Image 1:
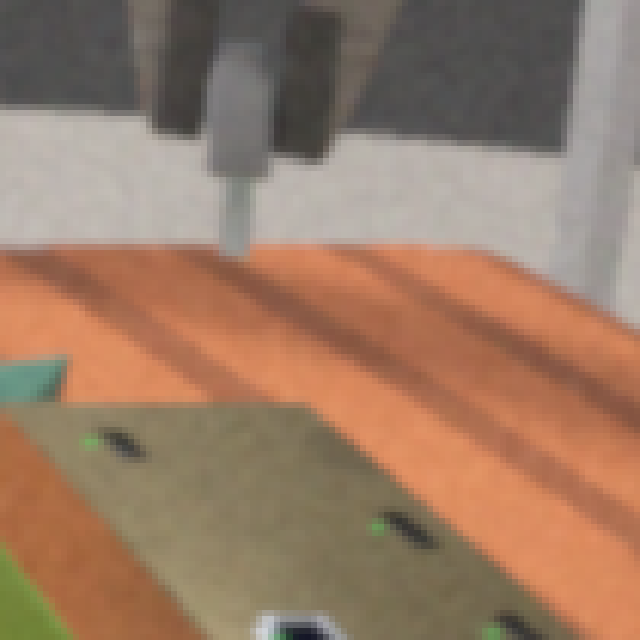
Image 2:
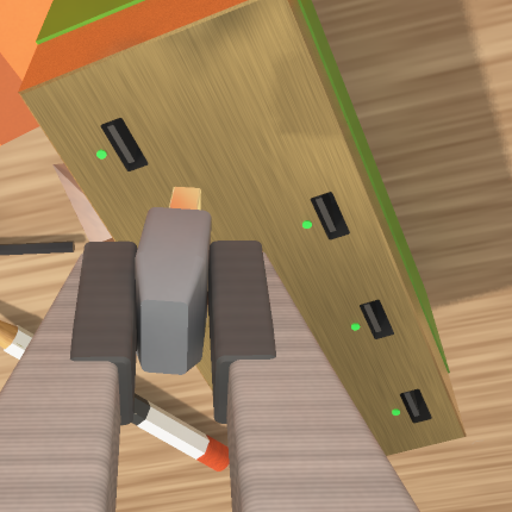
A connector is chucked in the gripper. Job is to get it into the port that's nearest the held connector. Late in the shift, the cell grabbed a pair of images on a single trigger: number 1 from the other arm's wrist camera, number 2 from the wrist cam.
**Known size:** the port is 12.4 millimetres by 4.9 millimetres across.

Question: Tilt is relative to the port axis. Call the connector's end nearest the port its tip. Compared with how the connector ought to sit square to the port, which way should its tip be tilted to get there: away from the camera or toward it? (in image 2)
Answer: Toward it
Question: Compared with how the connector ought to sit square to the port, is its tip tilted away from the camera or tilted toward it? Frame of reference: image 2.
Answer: Away from the camera
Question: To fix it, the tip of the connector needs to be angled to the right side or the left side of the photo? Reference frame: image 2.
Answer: It needs to be angled to the left side.
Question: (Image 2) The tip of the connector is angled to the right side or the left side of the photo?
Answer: It is angled to the right side.
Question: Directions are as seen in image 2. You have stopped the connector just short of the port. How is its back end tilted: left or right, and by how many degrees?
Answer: Left, 4°
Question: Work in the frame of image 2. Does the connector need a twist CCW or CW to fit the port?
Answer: It needs a 25° twist CCW.
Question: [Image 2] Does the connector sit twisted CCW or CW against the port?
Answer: It sits twisted 25° CW.
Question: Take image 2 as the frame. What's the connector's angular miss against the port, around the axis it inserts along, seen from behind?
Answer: 25 degrees clockwise
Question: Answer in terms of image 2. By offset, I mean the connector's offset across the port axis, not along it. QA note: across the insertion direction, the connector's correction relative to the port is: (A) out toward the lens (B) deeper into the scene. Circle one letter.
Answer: B
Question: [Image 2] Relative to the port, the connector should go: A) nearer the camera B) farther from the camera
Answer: B
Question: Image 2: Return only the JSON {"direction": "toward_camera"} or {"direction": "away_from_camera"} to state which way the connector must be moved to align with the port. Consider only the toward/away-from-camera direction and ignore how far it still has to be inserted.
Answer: {"direction": "away_from_camera"}
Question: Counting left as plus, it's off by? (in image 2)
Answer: -12.7 mm
